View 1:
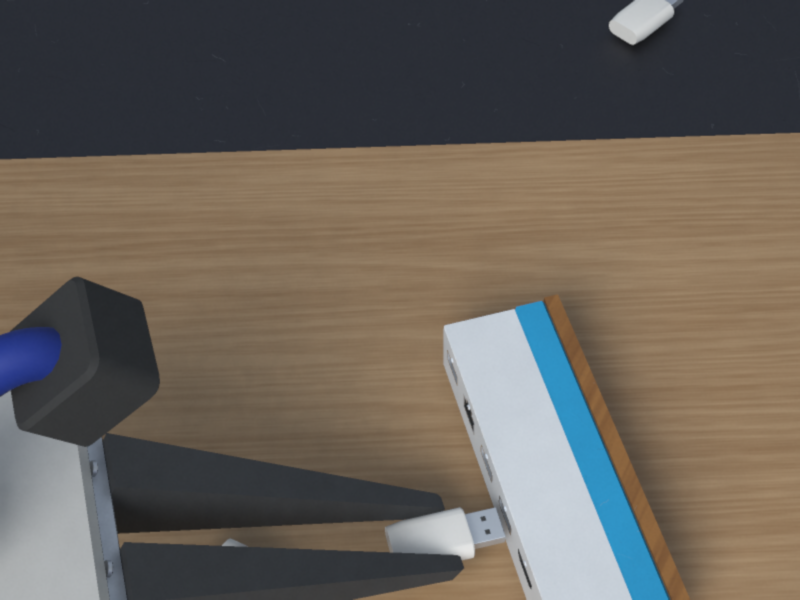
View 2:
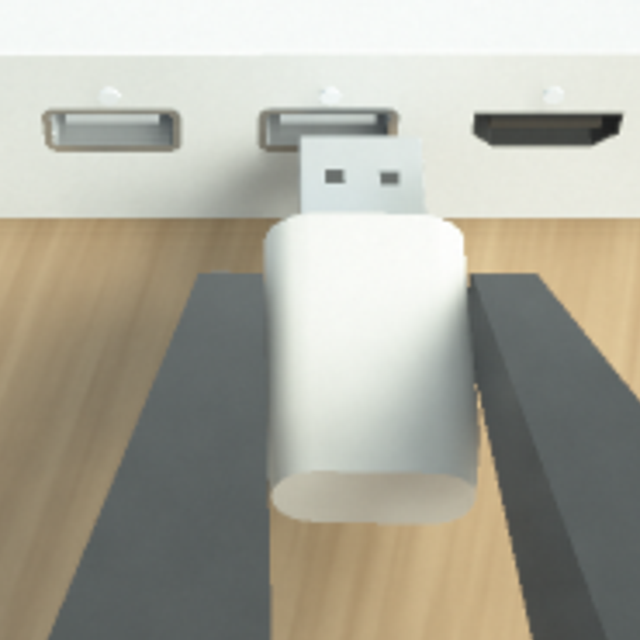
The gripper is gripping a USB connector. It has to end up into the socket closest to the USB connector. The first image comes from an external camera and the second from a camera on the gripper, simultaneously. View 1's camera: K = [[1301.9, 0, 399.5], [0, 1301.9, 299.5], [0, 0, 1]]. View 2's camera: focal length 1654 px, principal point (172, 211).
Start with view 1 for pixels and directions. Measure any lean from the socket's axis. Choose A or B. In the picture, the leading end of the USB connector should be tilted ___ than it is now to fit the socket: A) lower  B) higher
B

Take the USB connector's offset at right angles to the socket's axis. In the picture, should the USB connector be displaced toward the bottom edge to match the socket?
No

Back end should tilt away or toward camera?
away

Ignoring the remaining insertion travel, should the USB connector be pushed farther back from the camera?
Yes.

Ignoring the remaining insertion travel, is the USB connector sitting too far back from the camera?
No.
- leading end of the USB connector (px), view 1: (500, 524)
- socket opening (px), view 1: (505, 515)
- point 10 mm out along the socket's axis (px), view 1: (478, 522)
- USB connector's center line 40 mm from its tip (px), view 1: (391, 549)
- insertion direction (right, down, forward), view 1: [0.96, -0.22, 0.14]
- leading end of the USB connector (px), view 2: (359, 150)
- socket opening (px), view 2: (327, 129)
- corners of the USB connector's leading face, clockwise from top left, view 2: (299, 134), (421, 135), (418, 166), (298, 164)
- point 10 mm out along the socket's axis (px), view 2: (330, 206)
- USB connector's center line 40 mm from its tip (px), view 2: (373, 497)
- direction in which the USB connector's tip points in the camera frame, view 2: [0.04, -0.75, 0.65]
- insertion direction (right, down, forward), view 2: [0.03, -0.78, 0.63]
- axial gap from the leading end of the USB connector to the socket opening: 3 mm
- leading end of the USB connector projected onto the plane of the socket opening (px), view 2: (358, 129)
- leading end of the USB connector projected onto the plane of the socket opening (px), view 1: (507, 522)

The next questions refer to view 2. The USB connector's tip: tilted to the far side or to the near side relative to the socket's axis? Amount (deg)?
far side, 2.2°
